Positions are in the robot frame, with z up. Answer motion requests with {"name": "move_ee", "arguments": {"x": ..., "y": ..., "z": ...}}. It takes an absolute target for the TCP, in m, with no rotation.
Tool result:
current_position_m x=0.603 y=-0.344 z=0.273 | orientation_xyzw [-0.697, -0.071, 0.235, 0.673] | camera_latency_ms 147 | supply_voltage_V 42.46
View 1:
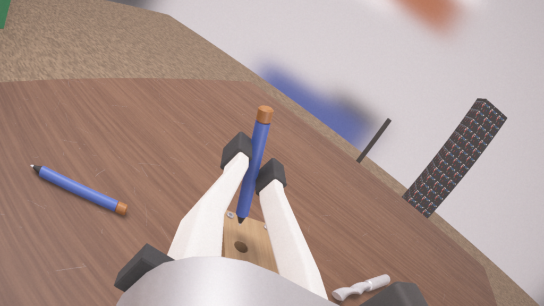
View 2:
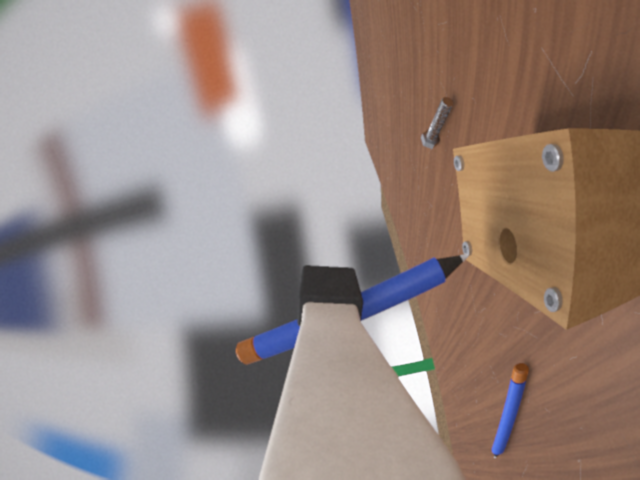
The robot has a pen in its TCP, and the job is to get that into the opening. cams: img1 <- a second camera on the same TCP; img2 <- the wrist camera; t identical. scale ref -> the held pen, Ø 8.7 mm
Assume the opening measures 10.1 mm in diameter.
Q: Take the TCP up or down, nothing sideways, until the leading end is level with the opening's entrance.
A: {"name": "move_ee", "arguments": {"x": 0.603, "y": -0.344, "z": 0.265}}
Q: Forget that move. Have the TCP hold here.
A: {"name": "move_ee", "arguments": {"x": 0.603, "y": -0.344, "z": 0.273}}
